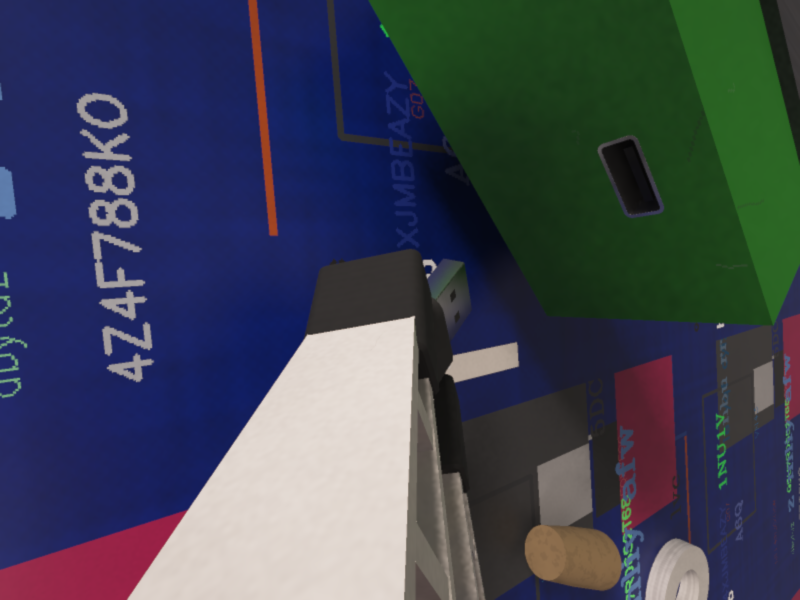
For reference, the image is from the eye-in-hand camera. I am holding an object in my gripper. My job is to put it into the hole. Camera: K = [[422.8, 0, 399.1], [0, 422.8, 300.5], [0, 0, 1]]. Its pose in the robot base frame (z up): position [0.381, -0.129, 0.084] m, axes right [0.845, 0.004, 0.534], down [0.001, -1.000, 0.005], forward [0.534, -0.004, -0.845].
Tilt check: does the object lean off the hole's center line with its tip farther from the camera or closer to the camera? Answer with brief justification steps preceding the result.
If it were straight, the object would be seen about 59° from end-on
It's seen about 50° from end-on
Its rear end leans 59 - 50 = 9° closer to the camera, so its tip points farther from the camera
=> farther

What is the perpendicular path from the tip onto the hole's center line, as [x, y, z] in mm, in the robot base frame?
[-2.3, 2.7, 25.5]

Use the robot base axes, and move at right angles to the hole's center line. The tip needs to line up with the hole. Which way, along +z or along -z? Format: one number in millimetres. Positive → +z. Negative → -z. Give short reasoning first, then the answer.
Move right ≈ 10.3 mm, along [0.55, -0.65, 0.52]
Move farther from the camera ≈ -23.6 mm, along [0.34, -0.40, -0.85]
z: 10.3 × 0.52 + -23.6 × -0.85 = 25.4 mm
=> 25.4

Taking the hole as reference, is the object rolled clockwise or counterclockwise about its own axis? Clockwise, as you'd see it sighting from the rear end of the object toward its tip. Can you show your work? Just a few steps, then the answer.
Across its tip, its midline runs from [448, 282] to [469, 287]
Matched to the hole, that would run from [449, 286] to [467, 282]
So it's rolled about 25° clockwise
=> clockwise

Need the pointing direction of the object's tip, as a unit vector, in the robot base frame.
[0.74, 0.64, -0.19]

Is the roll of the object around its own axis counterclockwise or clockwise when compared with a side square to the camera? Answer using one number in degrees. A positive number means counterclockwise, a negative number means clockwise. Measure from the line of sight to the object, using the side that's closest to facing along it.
34

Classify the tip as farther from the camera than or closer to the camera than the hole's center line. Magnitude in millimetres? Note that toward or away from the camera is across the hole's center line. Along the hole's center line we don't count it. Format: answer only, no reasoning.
23.6 mm farther

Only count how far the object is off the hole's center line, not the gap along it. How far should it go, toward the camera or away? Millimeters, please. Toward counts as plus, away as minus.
+23.6 mm

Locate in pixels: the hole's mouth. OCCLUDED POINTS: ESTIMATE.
[630, 179]

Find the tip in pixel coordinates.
[458, 284]

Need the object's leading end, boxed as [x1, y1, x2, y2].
[443, 257, 472, 310]

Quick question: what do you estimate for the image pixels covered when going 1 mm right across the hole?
6.5

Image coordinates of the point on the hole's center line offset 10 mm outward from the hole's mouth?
[602, 215]

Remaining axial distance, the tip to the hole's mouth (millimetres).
20.8 mm

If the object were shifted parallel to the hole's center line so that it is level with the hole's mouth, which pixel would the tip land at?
[516, 222]

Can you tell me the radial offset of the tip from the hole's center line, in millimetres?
25.7
